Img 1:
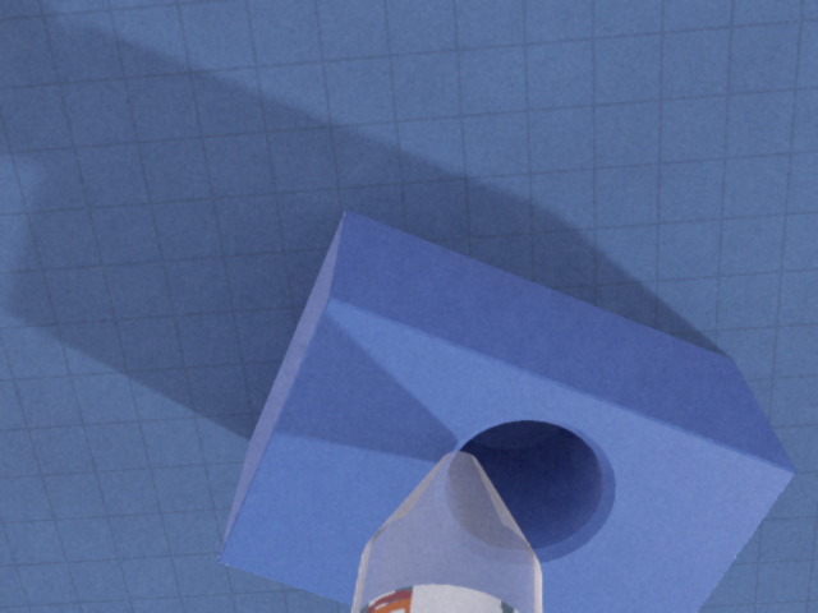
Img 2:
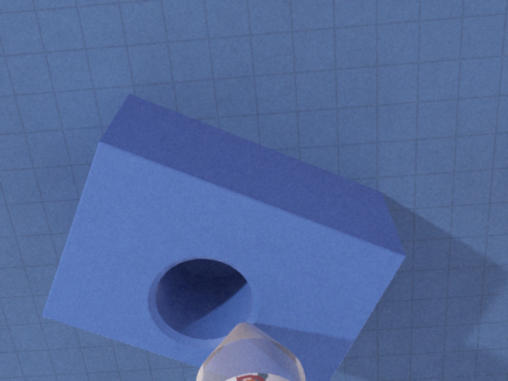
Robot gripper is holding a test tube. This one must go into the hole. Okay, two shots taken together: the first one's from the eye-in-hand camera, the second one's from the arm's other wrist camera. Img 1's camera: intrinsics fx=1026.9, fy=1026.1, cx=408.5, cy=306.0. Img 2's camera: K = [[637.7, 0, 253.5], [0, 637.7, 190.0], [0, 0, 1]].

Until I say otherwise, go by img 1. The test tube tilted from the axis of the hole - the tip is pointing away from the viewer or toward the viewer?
Toward
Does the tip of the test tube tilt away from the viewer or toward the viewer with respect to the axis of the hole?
Toward
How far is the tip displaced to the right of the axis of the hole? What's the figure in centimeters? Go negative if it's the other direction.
-0.84
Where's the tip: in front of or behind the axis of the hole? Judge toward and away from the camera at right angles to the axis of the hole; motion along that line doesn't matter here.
In front
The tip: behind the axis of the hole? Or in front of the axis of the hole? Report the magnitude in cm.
0.70 cm in front
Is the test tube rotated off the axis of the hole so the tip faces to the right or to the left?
Right
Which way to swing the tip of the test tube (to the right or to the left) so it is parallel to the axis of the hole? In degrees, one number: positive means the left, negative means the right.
6
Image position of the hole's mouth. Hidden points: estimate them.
(524, 493)
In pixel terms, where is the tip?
(459, 466)
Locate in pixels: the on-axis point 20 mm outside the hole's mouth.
(539, 593)
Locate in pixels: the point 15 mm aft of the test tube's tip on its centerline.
(452, 549)
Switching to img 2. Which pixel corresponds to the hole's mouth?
(203, 304)
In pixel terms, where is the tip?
(244, 332)
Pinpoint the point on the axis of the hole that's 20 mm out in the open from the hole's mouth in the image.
(195, 365)
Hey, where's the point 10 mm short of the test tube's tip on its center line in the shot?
(247, 358)
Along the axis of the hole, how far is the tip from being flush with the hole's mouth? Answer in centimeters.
0.23 cm
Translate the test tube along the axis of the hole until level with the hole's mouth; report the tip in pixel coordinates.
(245, 326)
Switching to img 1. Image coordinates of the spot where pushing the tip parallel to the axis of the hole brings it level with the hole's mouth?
(459, 457)
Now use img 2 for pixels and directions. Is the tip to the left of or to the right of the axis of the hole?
Right
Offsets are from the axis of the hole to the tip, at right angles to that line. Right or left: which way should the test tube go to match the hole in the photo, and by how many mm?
Left, 9.7 mm
